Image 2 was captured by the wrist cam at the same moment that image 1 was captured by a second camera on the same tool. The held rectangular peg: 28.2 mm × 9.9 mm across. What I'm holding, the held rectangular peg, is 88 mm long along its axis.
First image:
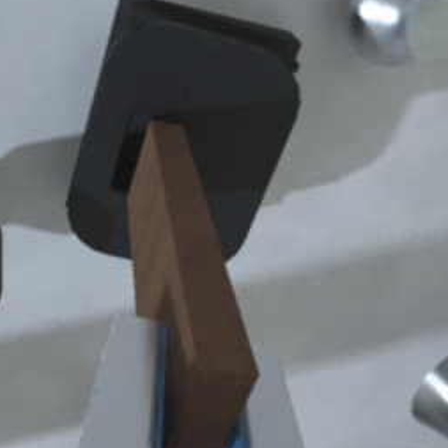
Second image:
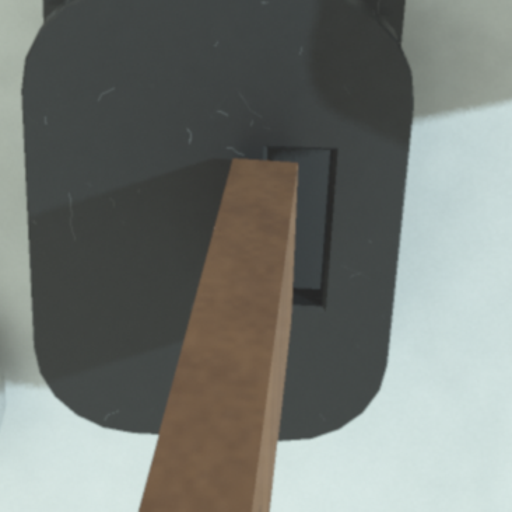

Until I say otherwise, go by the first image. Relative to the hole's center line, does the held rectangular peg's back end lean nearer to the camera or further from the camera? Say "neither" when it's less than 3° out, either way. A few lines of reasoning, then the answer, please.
Tip at (153, 161)
50 mm back along its center line: (173, 275)
If it were straight, that would be at (154, 271)
The difference has a component of 4.4 px further from the camera
At about 3.62 px/mm, that's 4.4 / 3.62 = 1.2 mm
Its back end leans asin(1.2 / 50) = 1° that way, so its tip points nearer to the camera
Final answer: neither
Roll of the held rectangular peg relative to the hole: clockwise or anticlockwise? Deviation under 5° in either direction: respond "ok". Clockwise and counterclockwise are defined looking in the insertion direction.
ok
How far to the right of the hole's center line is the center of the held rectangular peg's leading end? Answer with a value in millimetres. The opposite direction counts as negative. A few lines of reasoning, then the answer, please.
Tip at (153, 161), hole at (137, 155)
Gap along the axis ≈ 2.1 mm
Pushed straight in, it lands at (153, 158)
Its miss has a component of 16.4 px to the right
Scale that way ≈ 3.23 px/mm
Offset = 16.4 / 3.23 = 5.1 mm
Final answer: 5.1
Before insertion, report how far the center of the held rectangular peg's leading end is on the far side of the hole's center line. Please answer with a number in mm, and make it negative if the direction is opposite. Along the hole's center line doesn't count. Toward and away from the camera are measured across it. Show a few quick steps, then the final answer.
The first image: tip at (153, 161), hole at (137, 155)
The second image: tip at (263, 237), hole at (295, 231)
Let g be the gap along the axis, d the offset away from the first image's camera, and s the offset to the right in the first image
s ≈ 5.1 mm
In the first image it looks 1.7 mm out along the axis: 0.47 g + 0.88 d - 0.03 s = 1.7
In the second image it looks 0.8 mm out along the axis: 0.49 g - 0.86 d + 0.11 s = 0.8
Solving: g = 2.2 mm, d = 1.0 mm
Final answer: 1.0
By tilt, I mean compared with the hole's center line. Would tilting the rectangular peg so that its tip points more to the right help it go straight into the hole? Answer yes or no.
yes
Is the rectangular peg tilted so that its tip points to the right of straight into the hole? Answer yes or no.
no
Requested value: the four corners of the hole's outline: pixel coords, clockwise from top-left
(133, 110), (166, 118), (141, 196), (110, 189)
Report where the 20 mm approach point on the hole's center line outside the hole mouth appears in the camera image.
(135, 189)
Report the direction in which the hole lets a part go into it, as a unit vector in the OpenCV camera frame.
[-0.06, -0.39, 0.92]
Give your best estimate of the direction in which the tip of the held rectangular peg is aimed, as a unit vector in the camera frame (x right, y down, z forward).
[-0.15, -0.41, 0.90]
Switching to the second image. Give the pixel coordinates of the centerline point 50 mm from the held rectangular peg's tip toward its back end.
(225, 452)
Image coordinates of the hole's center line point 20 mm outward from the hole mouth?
(300, 300)
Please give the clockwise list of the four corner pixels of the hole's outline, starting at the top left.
(267, 149), (333, 151), (322, 308), (260, 305)
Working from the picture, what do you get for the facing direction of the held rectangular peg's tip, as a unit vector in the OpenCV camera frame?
[0.16, -0.36, 0.92]
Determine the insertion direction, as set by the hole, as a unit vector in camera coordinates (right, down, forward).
[0.06, -0.37, 0.93]
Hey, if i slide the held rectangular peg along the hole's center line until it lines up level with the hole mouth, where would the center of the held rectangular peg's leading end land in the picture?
(263, 231)
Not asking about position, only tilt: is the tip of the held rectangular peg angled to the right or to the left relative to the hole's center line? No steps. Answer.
Right
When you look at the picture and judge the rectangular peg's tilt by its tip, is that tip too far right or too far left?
The tip is too far right.
